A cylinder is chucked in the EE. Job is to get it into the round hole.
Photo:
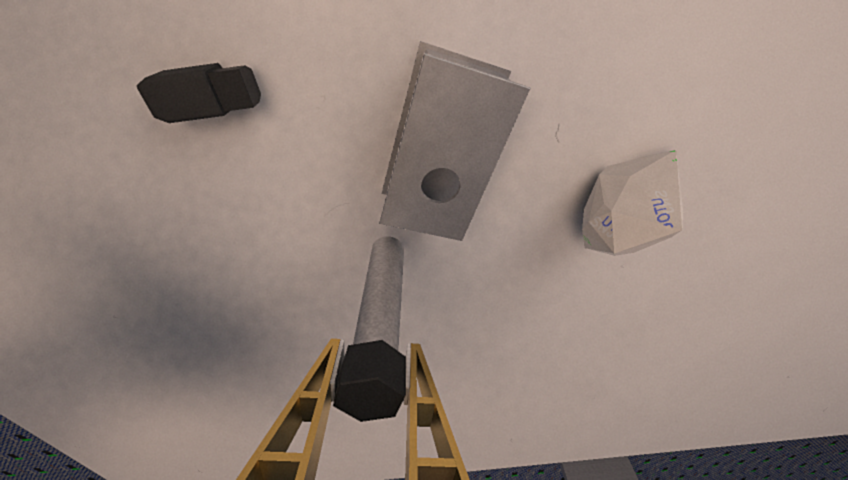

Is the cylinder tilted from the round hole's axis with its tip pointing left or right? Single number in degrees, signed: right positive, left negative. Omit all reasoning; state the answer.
2

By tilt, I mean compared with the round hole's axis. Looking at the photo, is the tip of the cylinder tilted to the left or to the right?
To the right.

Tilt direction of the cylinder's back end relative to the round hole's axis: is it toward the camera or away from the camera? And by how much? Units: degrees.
toward, 5 deg

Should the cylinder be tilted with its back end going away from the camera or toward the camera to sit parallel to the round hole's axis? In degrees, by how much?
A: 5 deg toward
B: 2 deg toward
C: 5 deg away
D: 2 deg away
C

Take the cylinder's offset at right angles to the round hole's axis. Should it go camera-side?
Yes.

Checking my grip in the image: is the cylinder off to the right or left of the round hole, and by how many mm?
Left, 29.6 mm

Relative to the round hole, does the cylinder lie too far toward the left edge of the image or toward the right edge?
It lies too far toward the left edge.

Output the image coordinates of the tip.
[388, 250]

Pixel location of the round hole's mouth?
[440, 186]

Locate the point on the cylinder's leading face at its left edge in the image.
[372, 250]

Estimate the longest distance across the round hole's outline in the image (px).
40 px

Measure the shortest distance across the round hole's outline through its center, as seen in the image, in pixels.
35 px

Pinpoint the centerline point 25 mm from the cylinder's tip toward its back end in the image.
[384, 277]

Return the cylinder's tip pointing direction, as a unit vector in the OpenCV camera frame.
[-0.02, -0.53, 0.85]

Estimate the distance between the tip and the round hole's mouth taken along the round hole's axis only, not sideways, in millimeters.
2.0 mm

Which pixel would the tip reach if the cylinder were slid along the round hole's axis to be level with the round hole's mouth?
[388, 247]

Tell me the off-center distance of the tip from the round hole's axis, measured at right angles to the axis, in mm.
47.3 mm
